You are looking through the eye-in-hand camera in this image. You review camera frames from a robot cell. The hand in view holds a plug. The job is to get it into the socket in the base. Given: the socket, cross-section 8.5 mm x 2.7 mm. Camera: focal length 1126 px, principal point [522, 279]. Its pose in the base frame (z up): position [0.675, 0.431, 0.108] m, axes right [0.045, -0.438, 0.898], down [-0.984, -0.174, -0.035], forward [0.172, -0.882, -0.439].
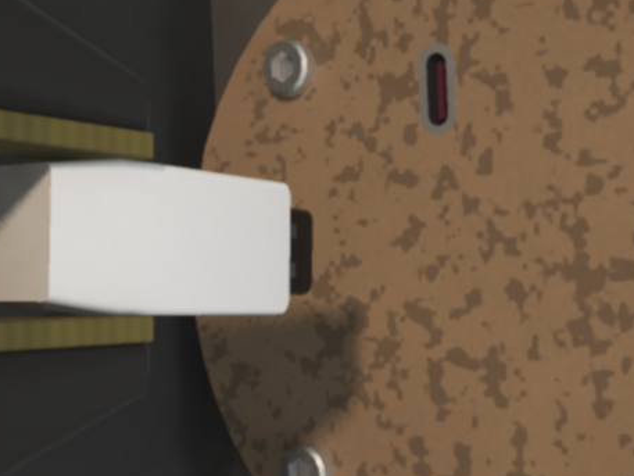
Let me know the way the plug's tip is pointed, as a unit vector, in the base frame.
[0.15, -0.99, 0.02]

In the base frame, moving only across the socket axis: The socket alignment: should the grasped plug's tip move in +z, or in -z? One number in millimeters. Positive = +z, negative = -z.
+0.9

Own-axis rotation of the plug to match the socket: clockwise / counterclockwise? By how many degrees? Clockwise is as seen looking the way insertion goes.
counterclockwise, 2.0°

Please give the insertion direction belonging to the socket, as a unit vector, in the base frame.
[0.20, -0.98, 0.00]

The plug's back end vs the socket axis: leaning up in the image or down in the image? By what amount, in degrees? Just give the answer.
up, 2.4°

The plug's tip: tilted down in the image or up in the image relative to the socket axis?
down

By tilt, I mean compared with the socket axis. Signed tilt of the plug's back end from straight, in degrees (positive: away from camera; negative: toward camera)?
+1.6°

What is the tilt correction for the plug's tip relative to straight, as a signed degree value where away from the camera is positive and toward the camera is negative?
+1.6°

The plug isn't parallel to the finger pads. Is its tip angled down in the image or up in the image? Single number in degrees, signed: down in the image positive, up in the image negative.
+1.2
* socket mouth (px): [437, 89]
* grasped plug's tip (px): [303, 252]
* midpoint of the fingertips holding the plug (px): [117, 238]
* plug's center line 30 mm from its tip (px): [44, 234]
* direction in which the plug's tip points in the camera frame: [0.46, 0.02, 0.89]
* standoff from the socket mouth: 25.5 mm
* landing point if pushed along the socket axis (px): [437, 251]
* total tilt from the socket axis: 2.8°
